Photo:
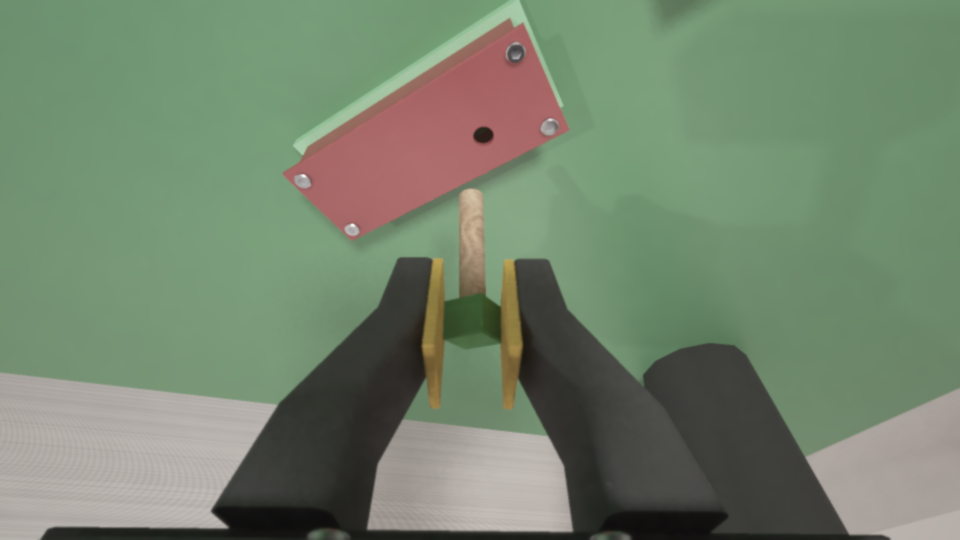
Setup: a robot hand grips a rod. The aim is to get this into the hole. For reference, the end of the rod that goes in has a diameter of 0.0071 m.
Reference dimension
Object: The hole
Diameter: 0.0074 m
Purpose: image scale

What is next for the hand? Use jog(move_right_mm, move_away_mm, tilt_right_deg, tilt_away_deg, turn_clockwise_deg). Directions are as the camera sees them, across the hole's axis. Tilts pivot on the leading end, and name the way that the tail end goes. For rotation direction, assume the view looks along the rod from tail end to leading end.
jog(5.2, -1.7, 2, -19, 0)
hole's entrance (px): (483, 136)
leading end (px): (471, 194)
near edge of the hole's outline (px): (483, 126)
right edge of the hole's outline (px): (494, 135)
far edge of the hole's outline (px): (484, 146)
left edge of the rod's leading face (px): (461, 195)
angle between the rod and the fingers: 22°
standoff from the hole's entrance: 32 mm
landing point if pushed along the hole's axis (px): (469, 142)
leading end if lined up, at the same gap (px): (488, 188)
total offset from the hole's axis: 5 mm
